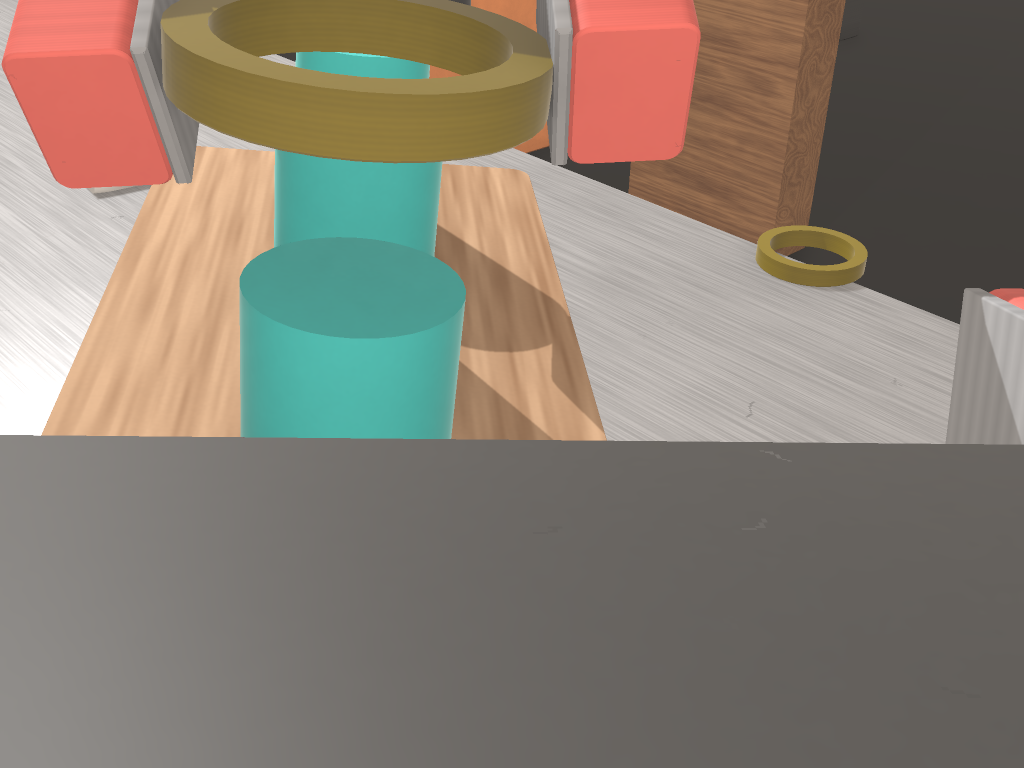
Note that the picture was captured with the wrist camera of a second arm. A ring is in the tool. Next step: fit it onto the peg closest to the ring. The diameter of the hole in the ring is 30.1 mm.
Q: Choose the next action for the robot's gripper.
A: It's lined up and straight, so slide it straight on.
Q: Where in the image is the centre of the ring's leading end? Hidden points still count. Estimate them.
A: (360, 94)
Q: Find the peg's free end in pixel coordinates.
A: (354, 283)
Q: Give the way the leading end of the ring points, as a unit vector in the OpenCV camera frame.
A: [-0.12, 0.85, 0.51]
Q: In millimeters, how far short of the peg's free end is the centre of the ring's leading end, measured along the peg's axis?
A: 21.0 mm
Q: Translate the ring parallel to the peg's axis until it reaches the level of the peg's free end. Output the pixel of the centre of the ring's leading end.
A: (351, 279)
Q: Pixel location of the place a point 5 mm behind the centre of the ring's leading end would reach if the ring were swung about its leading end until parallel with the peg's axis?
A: (362, 45)
